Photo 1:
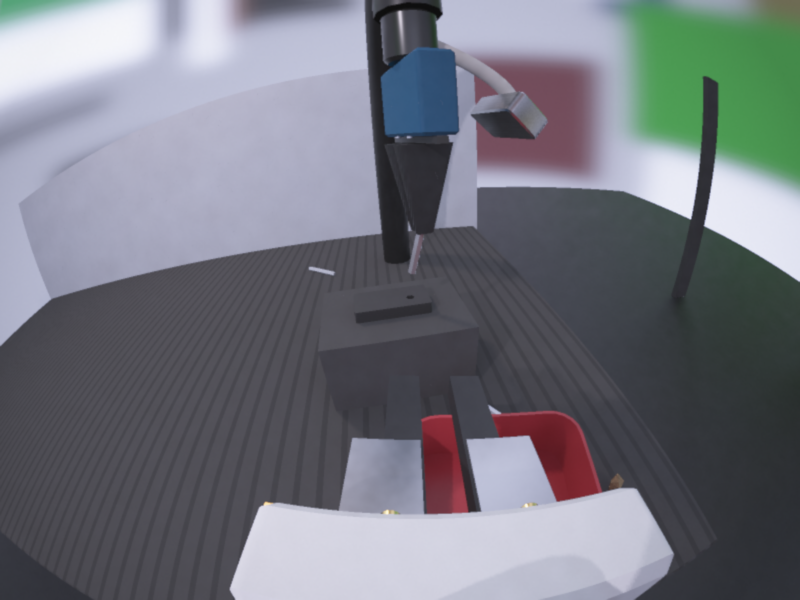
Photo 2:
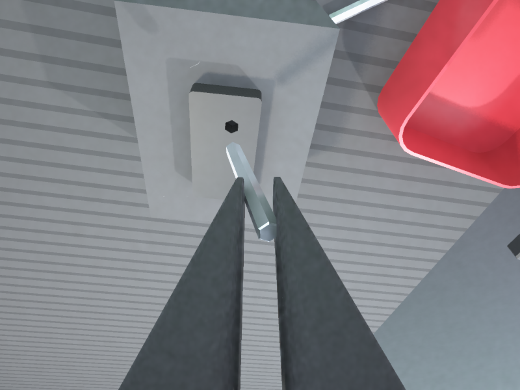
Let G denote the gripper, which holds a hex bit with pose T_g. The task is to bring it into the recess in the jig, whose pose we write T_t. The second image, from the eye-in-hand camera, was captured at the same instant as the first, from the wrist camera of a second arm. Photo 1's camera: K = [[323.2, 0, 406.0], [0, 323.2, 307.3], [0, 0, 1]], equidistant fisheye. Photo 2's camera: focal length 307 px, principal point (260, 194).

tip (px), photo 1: (411, 272)
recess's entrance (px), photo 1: (410, 297)
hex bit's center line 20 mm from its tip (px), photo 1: (415, 254)
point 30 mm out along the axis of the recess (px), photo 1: (408, 269)
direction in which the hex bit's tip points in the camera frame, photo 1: [-0.17, 0.75, 0.64]
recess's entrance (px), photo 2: (231, 126)
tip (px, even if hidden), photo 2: (233, 149)
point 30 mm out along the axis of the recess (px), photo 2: (228, 156)
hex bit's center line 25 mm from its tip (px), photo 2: (242, 170)
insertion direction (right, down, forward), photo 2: [-0.01, -0.65, 0.76]
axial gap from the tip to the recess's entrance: 28 mm
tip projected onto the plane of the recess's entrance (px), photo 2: (235, 122)
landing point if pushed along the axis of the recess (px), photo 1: (413, 297)

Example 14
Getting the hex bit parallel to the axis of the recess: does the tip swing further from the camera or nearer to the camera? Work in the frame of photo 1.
nearer

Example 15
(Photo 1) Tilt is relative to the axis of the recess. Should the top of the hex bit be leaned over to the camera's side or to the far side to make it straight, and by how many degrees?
To the far side, 10 degrees.

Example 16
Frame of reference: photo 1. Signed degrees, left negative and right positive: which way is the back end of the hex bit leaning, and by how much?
+13°

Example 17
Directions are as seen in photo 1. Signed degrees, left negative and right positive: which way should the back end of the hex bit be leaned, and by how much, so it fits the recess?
-13°

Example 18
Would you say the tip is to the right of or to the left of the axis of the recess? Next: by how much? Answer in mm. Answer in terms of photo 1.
3 mm right

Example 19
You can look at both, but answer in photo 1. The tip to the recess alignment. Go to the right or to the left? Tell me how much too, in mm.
3 mm left

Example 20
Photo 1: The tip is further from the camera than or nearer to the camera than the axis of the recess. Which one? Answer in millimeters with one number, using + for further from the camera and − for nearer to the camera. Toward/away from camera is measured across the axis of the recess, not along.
-2

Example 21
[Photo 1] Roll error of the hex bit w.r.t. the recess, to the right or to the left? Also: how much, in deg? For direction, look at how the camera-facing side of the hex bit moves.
7° right
